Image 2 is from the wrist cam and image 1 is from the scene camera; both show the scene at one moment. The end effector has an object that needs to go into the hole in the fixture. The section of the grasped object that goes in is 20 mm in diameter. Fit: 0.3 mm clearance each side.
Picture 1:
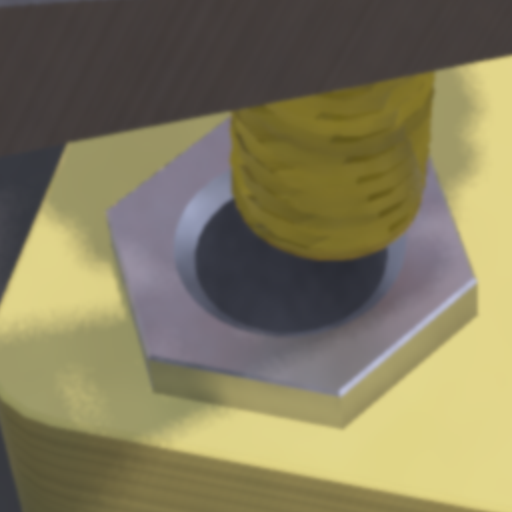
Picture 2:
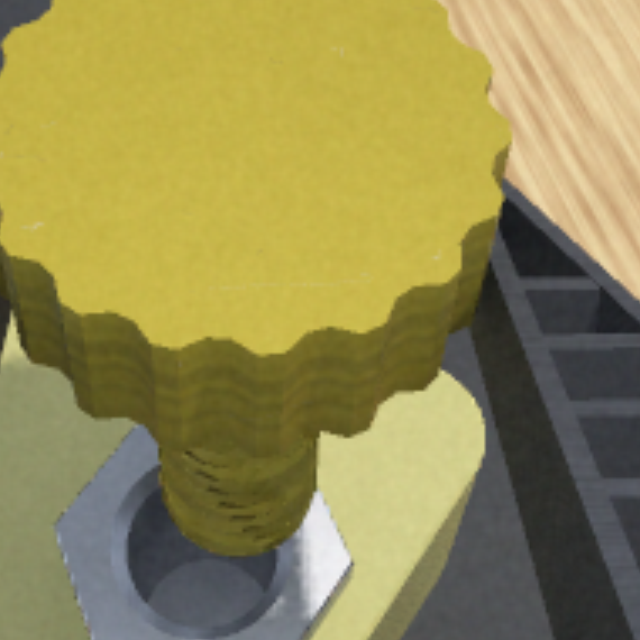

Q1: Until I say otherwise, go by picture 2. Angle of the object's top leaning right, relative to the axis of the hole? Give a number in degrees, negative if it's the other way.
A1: 1

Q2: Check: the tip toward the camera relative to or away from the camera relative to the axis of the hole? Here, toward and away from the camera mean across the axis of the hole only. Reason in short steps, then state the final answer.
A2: Picture 2: tip at (237, 484), hole at (201, 542)
Picture 1: tip at (328, 190), hole at (290, 243)
Let g be the gap along the axis, d the offset away from picture 2's camera, and s the offset to the right in picture 2
s ≈ 5.1 mm
In picture 2 it looks 6.6 mm out along the axis: 0.31 g + 0.95 d - 0.04 s = 6.6
In picture 1 it looks 5.0 mm out along the axis: 0.62 g + 0.26 d - 0.74 s = 5.0
Solving: g = 12.9 mm, d = 2.9 mm
Final answer: Away

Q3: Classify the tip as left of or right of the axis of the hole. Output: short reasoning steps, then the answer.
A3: Tip at (237, 484), hole at (201, 542)
Gap along the axis ≈ 13.0 mm
Pushed straight in, it lands at (238, 519)
Its miss has a component of 37.7 px right
Scale that way ≈ 7.45 px/mm
Offset = 37.7 / 7.45 = 5.1 mm
Final answer: Right

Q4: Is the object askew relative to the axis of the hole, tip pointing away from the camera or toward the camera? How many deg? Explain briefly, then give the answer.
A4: If it were straight, the object would be seen about 20° from end-on
It's seen about 25° from end-on
Its top leans 25 - 20 = 5° away from the camera, so its tip points toward the camera
Final answer: Toward, 5°

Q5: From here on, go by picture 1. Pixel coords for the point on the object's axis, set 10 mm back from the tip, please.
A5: (331, 124)

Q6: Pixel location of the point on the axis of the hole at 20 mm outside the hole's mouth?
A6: (277, 120)

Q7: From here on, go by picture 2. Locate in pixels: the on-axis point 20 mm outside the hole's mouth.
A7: (197, 487)

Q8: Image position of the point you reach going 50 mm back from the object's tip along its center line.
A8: (238, 261)

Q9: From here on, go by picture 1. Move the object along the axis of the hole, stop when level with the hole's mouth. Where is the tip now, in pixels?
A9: (334, 268)
